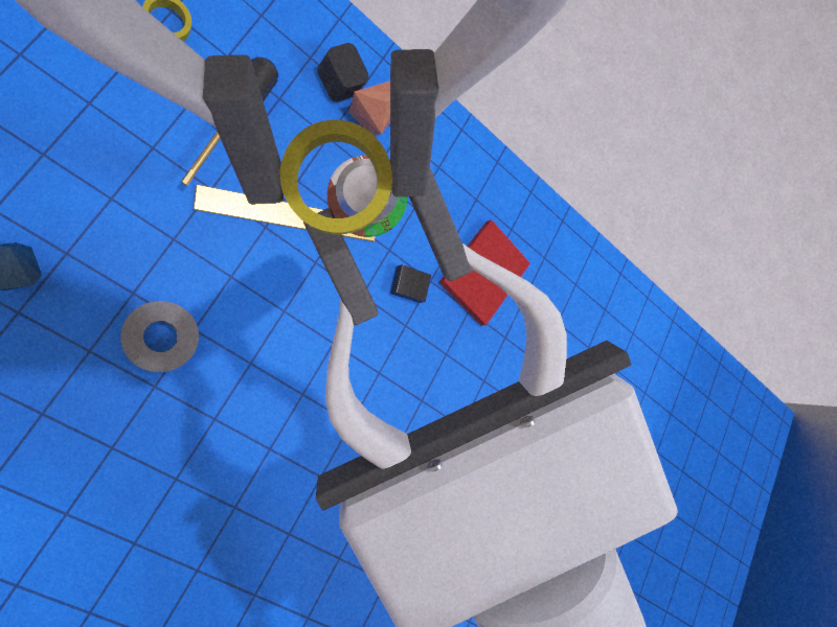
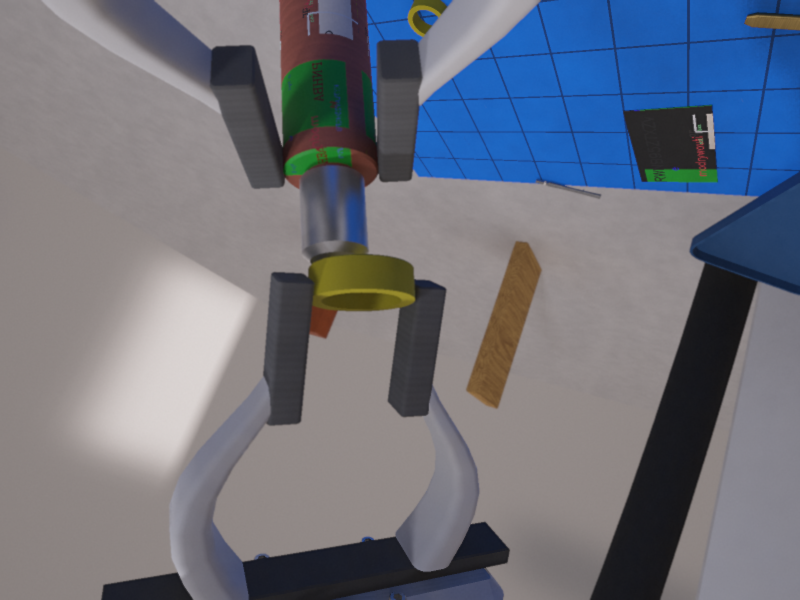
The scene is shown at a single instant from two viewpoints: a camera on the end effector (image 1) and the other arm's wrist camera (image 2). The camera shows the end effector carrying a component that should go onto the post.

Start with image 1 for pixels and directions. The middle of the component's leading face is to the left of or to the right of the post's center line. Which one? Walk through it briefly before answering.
Leading end at (337, 182), post at (367, 190)
Gap along the axis ≈ 1.0 mm
Pushed straight on, it lands at (337, 182)
Its miss has a component of 29.5 px to the left
Scale that way ≈ 3.82 px/mm
Offset = 29.5 / 3.82 = 7.7 mm
=> left
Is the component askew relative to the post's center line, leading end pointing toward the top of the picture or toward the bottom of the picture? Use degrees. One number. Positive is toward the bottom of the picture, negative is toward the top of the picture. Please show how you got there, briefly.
Leading end at (337, 182)
10 mm back along its center line: (336, 175)
If it were straight, that would be at (335, 178)
The difference has a component of 2.7 px toward the top of the picture
At about 4.21 px/mm, that's 2.7 / 4.21 = 0.6 mm
Its back end leans asin(0.6 / 10) = 3° that way, so its leading end points toward the bottom of the picture
=> 3
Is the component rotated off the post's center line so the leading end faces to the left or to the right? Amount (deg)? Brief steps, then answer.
Leading end at (337, 182)
10 mm back along its center line: (336, 175)
If it were straight, that would be at (335, 178)
The difference has a component of 1.0 px to the right
At about 4.15 px/mm, that's 1.0 / 4.15 = 0.2 mm
Its back end leans asin(0.2 / 10) = 1° that way, so its leading end points to the left
=> 1° left
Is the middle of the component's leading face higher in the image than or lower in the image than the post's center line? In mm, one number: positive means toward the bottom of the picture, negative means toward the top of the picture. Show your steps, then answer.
Leading end at (337, 182), post at (367, 190)
Gap along the axis ≈ 1.0 mm
Pushed straight on, it lands at (337, 182)
Its miss has a component of 7.5 px toward the top of the picture
Scale that way ≈ 3.87 px/mm
Offset = 7.5 / 3.87 = 1.9 mm
=> -1.9
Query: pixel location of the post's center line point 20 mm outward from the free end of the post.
(367, 183)
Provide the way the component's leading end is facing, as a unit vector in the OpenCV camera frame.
[-0.11, -0.07, 0.99]
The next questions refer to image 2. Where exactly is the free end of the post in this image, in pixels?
(335, 260)
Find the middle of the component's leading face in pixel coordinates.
(361, 269)
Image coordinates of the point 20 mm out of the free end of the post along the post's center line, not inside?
(339, 339)
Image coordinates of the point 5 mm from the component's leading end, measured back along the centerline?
(361, 288)
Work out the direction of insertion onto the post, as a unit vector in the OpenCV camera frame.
[-0.08, -0.96, 0.26]
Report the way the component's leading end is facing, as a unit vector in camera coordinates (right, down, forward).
[-0.03, -0.98, 0.21]
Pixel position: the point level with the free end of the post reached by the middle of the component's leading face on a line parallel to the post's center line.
(361, 265)
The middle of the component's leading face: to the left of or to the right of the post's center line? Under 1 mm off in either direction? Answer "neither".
right
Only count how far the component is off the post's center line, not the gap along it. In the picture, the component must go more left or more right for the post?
More left
